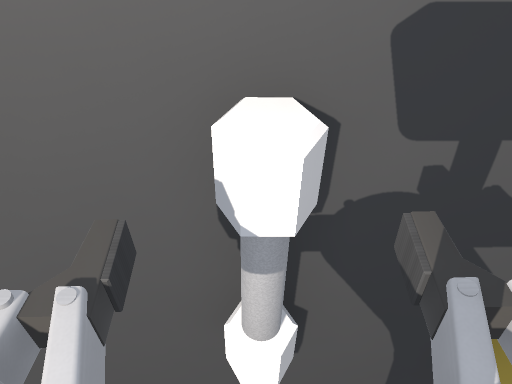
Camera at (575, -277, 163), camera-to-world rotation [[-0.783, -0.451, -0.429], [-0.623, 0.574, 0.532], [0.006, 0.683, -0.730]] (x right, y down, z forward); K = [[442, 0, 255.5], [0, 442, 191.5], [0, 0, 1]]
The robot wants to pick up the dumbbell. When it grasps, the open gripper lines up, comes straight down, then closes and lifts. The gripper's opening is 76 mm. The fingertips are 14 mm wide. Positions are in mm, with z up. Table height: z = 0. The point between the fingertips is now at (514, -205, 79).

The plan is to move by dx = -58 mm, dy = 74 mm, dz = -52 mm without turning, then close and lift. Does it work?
No

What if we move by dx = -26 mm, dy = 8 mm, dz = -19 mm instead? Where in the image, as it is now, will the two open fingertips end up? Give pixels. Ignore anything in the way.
(197, 238) and (413, 233)

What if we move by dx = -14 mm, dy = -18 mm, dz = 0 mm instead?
(209, 223) and (484, 216)

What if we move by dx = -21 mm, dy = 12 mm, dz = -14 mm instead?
(179, 247) and (400, 242)

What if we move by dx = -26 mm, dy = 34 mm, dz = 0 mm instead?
(152, 316) and (368, 312)

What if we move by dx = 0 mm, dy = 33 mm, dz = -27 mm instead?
(103, 227) and (308, 222)

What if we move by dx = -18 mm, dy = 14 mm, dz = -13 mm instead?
(166, 251) and (389, 246)

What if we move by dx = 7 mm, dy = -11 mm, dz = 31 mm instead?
(98, 306) and (452, 299)
